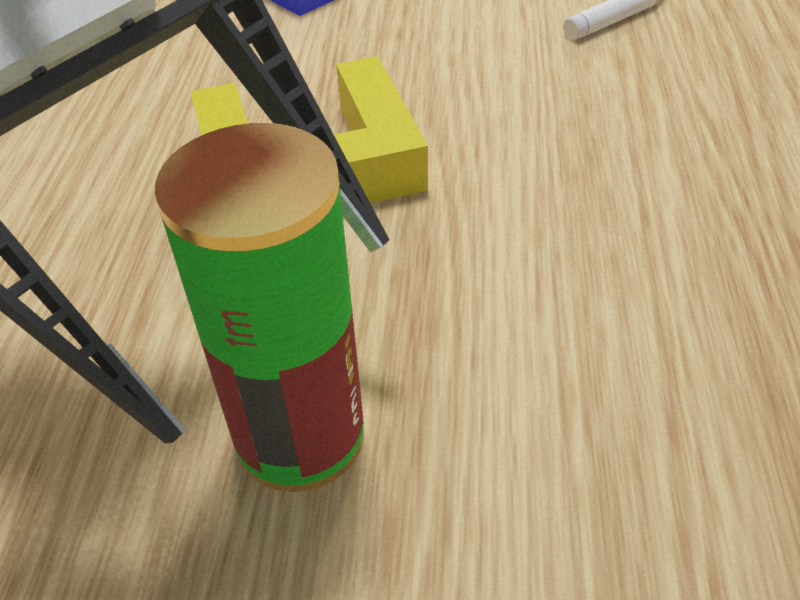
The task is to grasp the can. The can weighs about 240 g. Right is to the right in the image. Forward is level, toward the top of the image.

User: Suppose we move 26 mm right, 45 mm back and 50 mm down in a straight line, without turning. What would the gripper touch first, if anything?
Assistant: The can
